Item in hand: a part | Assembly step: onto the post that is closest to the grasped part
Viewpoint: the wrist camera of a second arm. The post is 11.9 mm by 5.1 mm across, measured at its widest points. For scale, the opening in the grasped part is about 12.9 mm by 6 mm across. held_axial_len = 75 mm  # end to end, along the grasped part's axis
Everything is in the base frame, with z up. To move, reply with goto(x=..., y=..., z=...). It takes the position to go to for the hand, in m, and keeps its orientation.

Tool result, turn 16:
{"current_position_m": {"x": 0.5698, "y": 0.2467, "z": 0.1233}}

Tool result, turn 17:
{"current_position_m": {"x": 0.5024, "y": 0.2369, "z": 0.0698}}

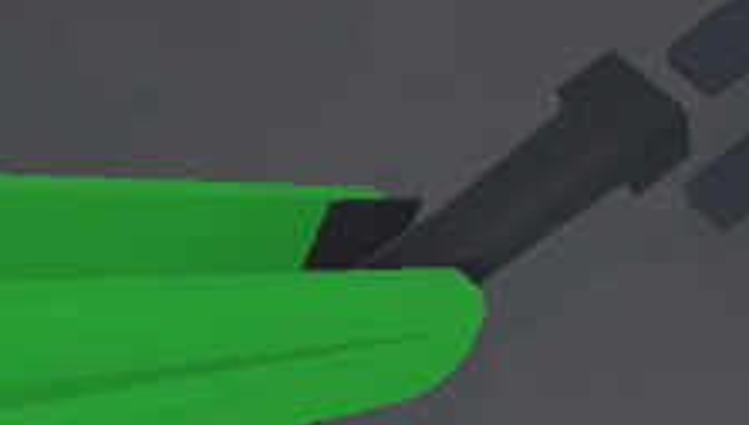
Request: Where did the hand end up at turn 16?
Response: {"x": 0.5698, "y": 0.2467, "z": 0.1233}
